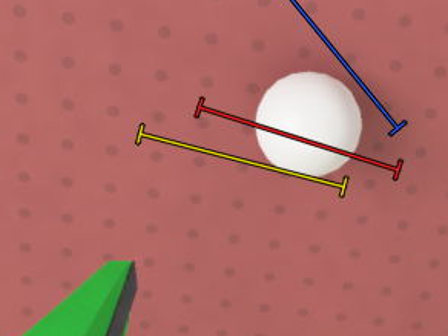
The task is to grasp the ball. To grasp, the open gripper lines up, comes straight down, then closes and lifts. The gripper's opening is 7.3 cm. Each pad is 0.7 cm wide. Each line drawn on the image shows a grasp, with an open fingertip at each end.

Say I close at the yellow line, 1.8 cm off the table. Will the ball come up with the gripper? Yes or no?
No
